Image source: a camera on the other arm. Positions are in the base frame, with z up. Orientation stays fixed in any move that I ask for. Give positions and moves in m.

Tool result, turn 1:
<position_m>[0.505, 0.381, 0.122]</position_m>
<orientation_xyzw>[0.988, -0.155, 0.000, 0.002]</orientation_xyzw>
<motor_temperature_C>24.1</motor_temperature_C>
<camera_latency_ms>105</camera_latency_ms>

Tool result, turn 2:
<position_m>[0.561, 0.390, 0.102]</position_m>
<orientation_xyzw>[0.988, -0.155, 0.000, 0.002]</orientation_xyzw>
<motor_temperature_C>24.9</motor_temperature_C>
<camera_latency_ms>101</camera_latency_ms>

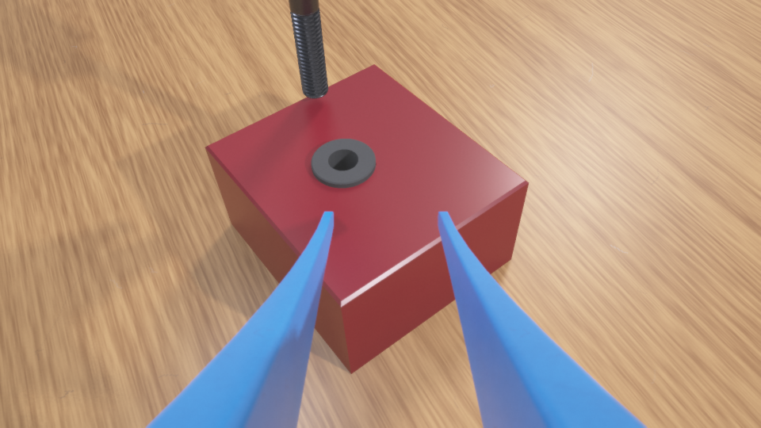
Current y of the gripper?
0.390 m

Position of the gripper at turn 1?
[0.505, 0.381, 0.122]

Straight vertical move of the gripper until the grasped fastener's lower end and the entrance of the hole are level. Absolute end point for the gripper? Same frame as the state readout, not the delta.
[0.561, 0.390, 0.100]
